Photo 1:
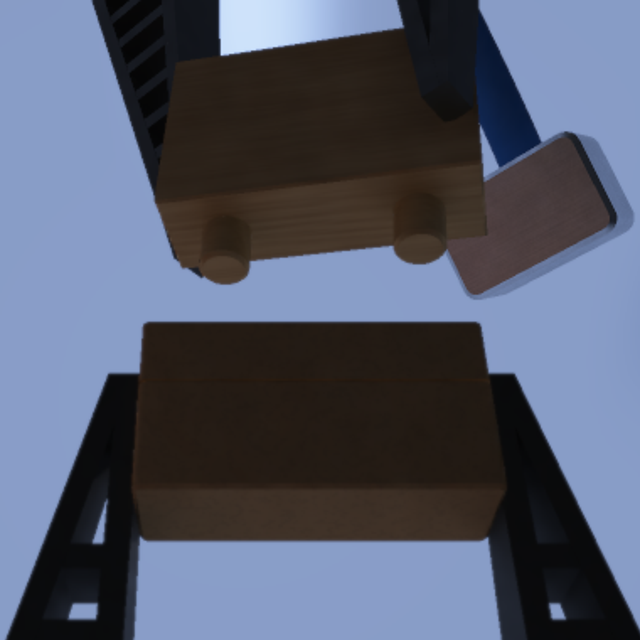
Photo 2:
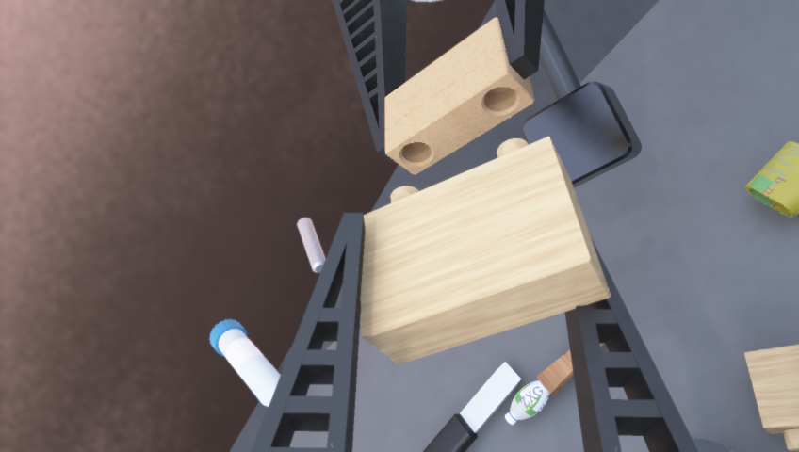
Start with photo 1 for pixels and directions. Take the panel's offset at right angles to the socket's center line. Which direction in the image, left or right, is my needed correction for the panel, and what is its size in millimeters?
Left, 2.1 mm

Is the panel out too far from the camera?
Yes

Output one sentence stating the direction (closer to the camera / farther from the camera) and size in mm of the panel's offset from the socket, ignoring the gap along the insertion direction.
The panel is 5.8 mm farther from the camera.

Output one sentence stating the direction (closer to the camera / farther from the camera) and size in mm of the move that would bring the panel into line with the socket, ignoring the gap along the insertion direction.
Move it 5.8 mm closer to the camera.

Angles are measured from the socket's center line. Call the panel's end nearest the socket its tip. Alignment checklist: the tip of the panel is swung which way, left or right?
left

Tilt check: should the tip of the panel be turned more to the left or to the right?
right

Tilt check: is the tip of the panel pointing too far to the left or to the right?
left
